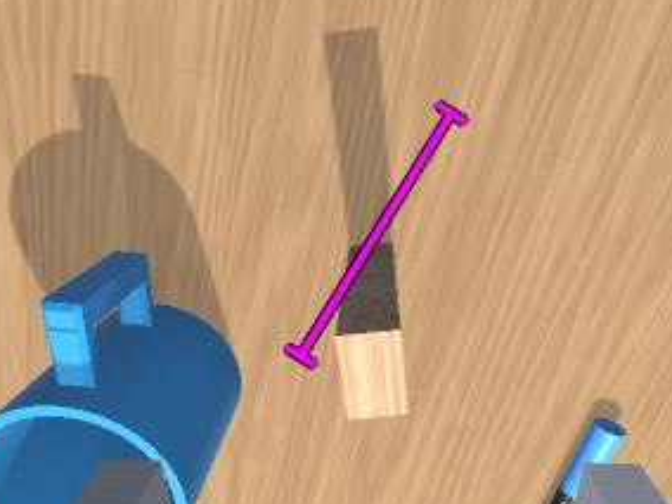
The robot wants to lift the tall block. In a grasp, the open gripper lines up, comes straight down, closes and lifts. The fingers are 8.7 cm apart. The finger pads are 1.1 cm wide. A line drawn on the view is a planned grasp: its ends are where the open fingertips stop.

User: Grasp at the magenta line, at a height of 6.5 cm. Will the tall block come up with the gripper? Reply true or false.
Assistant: false
